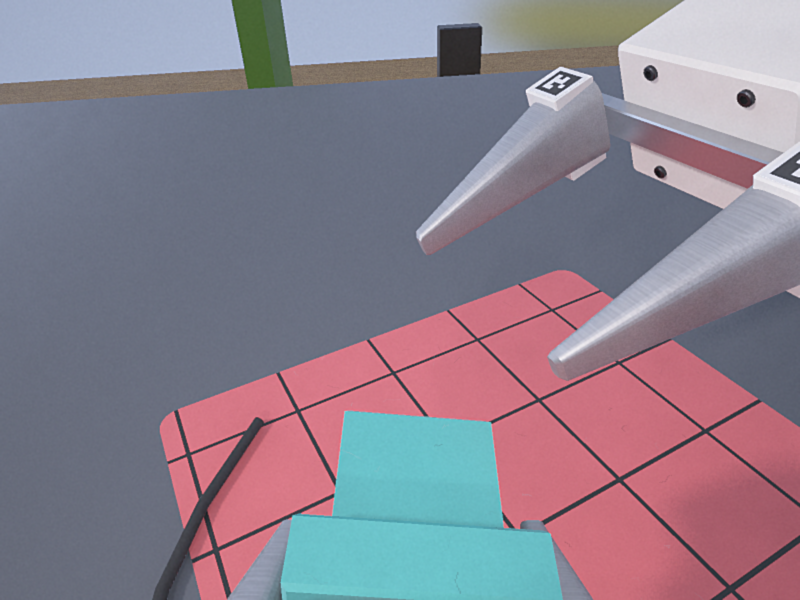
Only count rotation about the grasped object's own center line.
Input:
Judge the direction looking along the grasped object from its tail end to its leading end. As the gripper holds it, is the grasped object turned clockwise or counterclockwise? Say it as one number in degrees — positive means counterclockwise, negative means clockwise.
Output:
-8
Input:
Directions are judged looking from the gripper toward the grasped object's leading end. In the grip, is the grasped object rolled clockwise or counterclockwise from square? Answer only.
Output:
clockwise
